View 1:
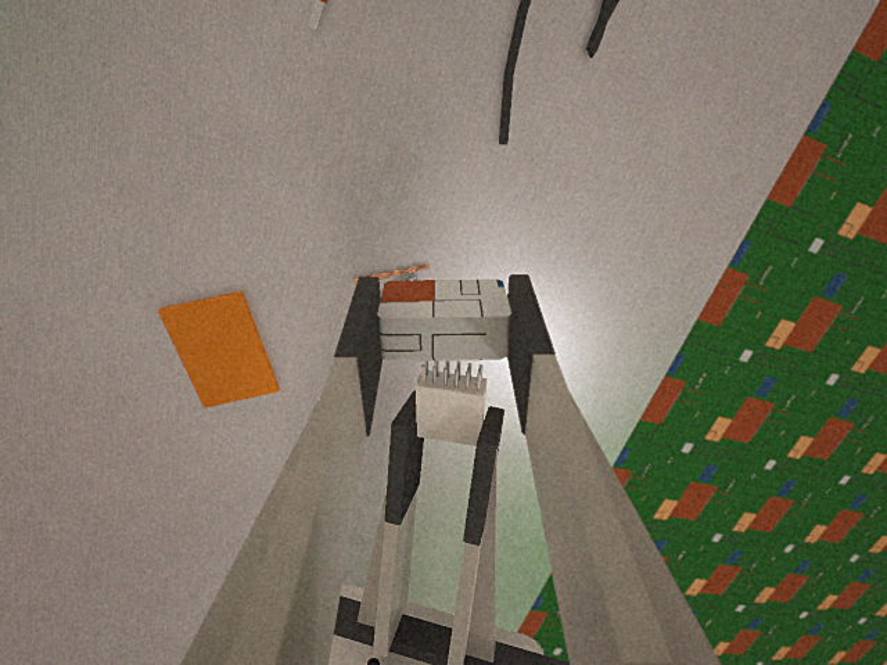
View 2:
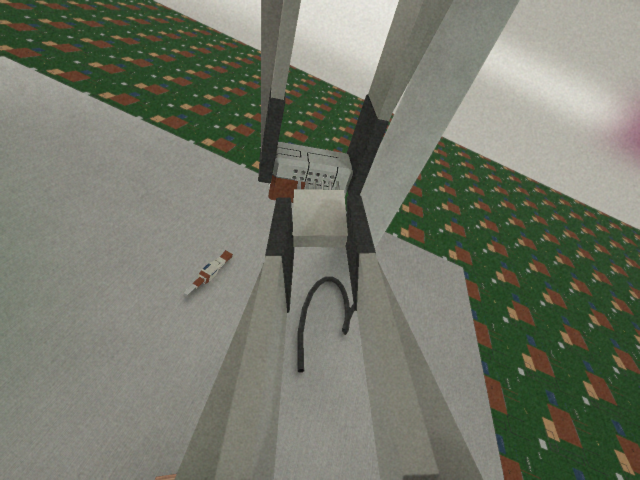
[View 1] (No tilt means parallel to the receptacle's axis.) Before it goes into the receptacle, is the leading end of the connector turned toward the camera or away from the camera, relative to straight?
toward
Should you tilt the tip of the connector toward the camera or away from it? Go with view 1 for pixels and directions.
away
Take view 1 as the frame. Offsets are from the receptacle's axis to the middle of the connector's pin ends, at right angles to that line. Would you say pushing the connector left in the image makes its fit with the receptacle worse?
No
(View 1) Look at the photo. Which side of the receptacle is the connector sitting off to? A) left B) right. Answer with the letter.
B
